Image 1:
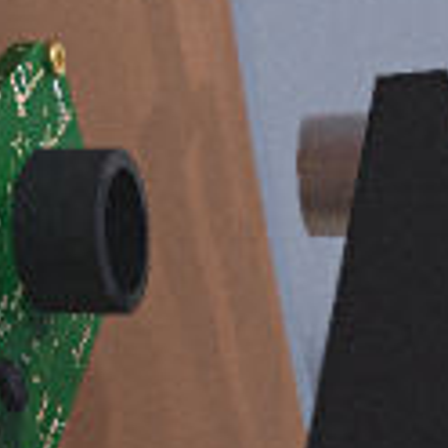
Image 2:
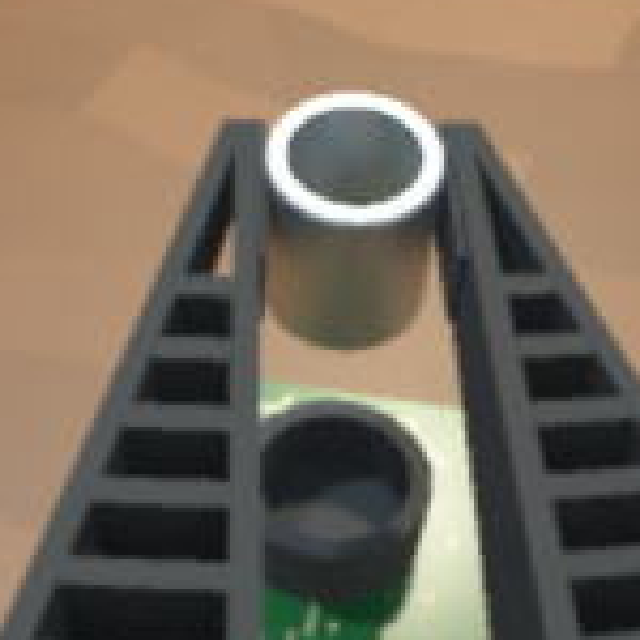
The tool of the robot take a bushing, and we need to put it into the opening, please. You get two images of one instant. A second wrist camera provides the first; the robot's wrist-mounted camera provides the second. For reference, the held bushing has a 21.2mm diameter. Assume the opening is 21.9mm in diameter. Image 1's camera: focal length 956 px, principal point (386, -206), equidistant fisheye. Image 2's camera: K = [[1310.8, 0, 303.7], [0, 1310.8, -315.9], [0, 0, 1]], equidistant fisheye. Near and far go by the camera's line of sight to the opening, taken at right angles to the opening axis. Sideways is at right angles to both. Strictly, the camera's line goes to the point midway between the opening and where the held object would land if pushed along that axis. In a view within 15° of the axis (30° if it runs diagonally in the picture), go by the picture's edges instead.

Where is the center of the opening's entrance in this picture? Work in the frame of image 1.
(126, 231)
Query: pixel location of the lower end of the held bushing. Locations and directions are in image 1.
(309, 175)
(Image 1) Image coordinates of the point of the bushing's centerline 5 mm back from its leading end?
(339, 174)
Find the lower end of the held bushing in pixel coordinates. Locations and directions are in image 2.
(343, 286)
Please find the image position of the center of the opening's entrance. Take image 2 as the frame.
(334, 475)
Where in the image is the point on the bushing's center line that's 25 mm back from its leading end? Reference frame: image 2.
(354, 162)
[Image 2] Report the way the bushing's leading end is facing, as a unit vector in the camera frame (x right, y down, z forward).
[-0.03, 0.89, 0.46]
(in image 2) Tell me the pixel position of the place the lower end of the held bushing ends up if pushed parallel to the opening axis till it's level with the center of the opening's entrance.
(329, 413)
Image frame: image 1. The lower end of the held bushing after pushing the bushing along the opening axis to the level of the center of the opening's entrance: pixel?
(137, 182)
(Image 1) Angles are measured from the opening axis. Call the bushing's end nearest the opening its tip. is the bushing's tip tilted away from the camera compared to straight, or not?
yes
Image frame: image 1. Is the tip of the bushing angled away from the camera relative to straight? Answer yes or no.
yes
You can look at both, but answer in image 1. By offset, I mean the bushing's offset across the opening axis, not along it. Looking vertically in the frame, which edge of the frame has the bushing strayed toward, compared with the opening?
The top edge
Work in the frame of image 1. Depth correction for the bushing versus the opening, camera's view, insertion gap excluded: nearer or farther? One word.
nearer
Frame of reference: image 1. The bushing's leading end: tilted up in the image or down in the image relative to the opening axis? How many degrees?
up, 2 degrees
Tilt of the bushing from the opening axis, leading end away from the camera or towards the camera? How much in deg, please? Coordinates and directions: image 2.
away, 4 degrees
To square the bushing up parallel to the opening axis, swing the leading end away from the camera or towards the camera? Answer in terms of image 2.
towards
